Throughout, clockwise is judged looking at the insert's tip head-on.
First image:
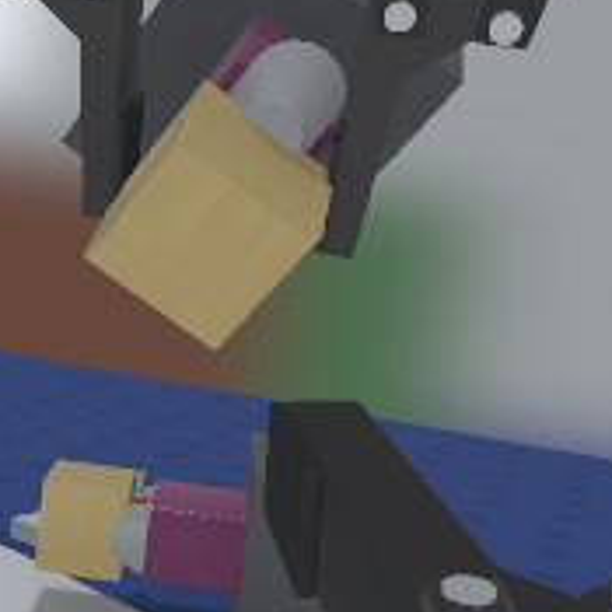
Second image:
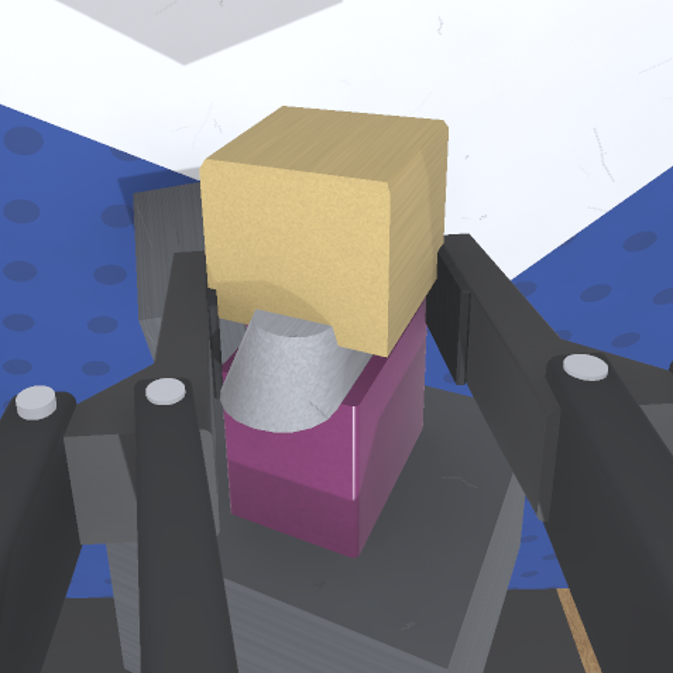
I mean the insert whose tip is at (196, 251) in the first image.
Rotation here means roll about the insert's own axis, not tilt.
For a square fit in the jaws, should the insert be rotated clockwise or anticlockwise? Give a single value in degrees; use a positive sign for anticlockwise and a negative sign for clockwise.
30
